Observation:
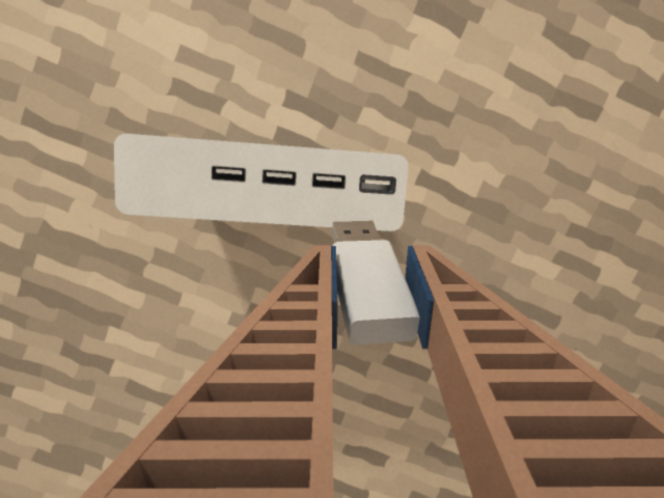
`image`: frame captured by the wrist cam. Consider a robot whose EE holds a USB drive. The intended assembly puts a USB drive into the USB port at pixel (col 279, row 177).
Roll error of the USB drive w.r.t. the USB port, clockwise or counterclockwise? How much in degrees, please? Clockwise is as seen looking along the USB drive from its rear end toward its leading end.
4° counterclockwise

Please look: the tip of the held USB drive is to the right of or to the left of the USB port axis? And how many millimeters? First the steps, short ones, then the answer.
Leading end at (352, 227), USB port at (279, 177)
Gap along the axis ≈ 41.9 mm
Pushed straight in, it lands at (340, 212)
Its miss has a component of 61.0 px right
Scale that way ≈ 2.6 px/mm
Offset = 61.0 / 2.6 = 23.5 mm
Final answer: 23.5 mm right

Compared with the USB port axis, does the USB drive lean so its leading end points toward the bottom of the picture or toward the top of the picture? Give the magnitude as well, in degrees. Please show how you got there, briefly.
Leading end at (352, 227)
30 mm back along its center line: (374, 297)
If it were straight, that would be at (367, 245)
The difference has a component of 55.7 px toward the bottom of the picture
At about 4.22 px/mm, that's 55.7 / 4.22 = 13.2 mm
Its rear end leans asin(13.2 / 30) = 26° that way, so its leading end points toward the top of the picture
Final answer: 26° up

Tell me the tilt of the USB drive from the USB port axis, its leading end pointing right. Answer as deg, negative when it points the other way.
-5

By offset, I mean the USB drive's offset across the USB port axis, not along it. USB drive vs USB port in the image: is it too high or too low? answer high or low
low

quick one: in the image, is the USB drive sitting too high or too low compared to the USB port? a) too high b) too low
b

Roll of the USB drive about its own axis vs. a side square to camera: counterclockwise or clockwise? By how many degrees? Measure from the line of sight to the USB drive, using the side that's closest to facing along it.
19° clockwise

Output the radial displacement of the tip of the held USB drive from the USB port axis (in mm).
27.0
